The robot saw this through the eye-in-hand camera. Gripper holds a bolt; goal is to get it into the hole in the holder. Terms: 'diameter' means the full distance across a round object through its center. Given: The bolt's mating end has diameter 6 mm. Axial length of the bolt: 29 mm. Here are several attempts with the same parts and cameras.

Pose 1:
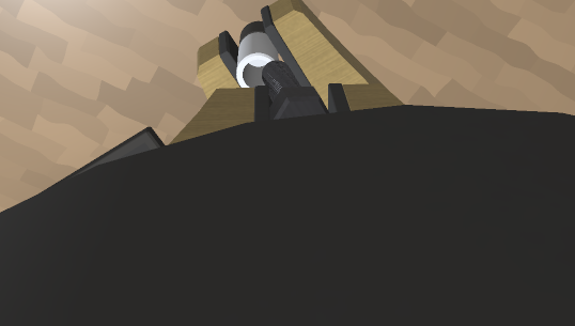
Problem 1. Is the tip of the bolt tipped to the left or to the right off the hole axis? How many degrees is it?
8° left
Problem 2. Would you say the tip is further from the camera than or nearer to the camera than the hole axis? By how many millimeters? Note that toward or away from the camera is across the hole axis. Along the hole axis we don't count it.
0.2 mm nearer
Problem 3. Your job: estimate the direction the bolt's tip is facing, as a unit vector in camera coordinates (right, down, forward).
[-0.15, -0.40, 0.91]

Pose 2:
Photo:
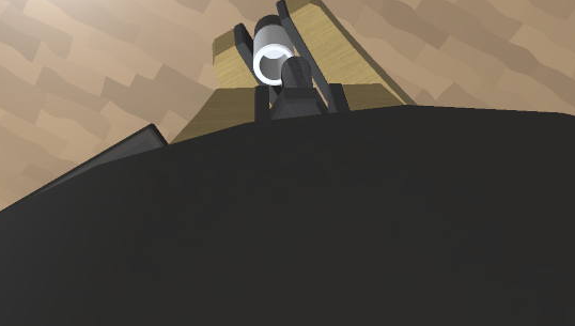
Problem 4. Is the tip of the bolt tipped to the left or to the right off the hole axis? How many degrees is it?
2° right
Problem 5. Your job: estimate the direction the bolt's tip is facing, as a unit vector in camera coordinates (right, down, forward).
[0.01, -0.44, 0.90]

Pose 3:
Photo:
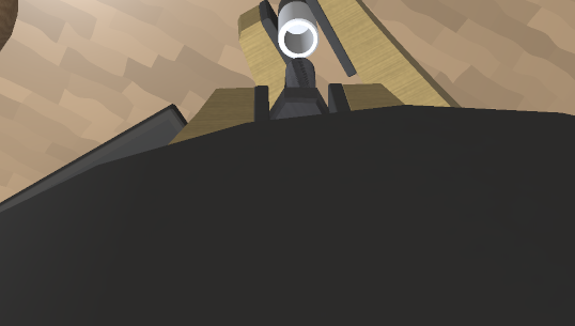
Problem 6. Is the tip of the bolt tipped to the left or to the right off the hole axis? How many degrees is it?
2° right
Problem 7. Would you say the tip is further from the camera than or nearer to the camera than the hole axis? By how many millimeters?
3.2 mm further
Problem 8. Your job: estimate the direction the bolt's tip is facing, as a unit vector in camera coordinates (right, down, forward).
[0.04, -0.42, 0.90]

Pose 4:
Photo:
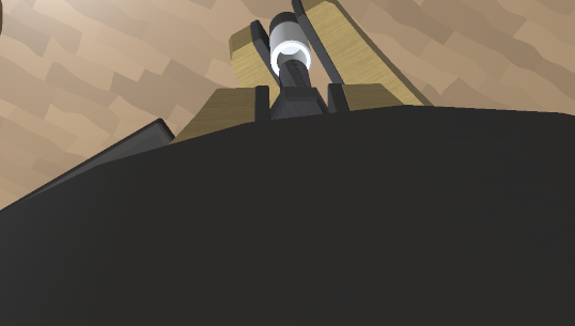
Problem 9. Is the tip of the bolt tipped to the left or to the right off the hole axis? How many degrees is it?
0°
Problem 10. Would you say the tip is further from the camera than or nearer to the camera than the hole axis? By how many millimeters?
0.0 mm
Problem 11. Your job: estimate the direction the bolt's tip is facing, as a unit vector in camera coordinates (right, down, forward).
[-0.02, -0.40, 0.91]
